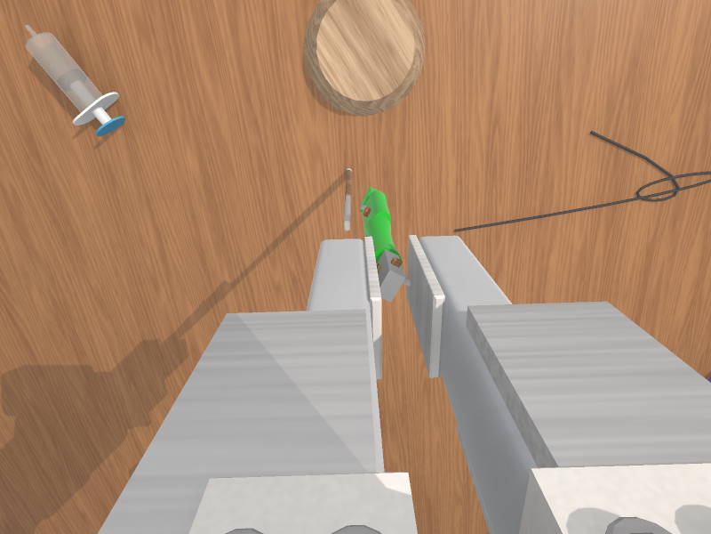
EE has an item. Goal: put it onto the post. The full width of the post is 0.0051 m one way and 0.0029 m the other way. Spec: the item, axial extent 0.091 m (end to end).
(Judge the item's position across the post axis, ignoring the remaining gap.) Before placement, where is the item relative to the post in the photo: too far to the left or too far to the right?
It's too far to the right.
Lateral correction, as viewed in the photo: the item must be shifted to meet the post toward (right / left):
Left
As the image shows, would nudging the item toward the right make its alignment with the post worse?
Yes
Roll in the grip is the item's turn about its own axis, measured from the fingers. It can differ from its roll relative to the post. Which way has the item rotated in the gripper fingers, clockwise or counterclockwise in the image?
Clockwise
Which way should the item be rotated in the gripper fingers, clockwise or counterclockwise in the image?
Counterclockwise
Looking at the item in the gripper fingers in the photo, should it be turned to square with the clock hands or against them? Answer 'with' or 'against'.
against
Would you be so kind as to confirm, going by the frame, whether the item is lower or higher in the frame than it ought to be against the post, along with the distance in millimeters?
Higher, 14.9 mm
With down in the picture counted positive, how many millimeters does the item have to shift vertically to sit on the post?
14.9 mm
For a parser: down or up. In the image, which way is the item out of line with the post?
up
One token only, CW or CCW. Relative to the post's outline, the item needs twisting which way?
CCW
